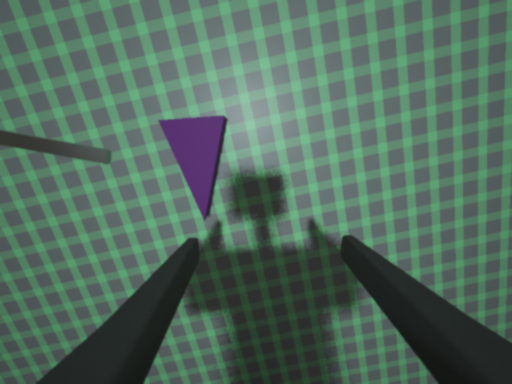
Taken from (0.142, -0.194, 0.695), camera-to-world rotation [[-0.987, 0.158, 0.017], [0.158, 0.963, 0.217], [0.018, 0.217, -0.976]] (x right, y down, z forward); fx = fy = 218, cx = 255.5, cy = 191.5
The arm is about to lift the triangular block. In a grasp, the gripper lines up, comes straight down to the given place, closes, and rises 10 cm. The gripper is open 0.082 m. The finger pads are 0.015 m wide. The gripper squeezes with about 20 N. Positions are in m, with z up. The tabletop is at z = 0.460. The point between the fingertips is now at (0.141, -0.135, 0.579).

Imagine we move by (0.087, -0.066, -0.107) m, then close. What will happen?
A finger hits the triangular block on the way in.

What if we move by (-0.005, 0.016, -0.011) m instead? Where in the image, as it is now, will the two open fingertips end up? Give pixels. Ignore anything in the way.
(216, 261) and (343, 259)

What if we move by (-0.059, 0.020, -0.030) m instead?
(294, 241) and (406, 239)
